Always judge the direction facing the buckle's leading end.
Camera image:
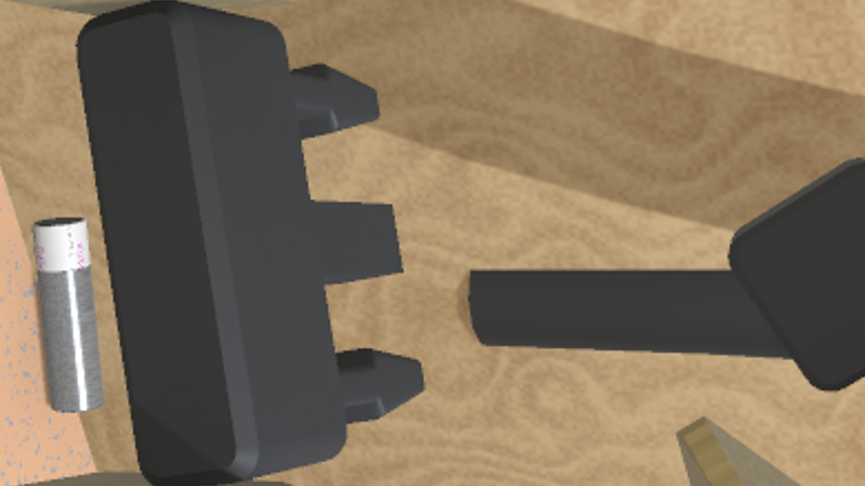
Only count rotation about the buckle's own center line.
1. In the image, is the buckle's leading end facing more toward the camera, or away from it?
away
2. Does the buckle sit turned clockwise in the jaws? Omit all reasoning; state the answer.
yes
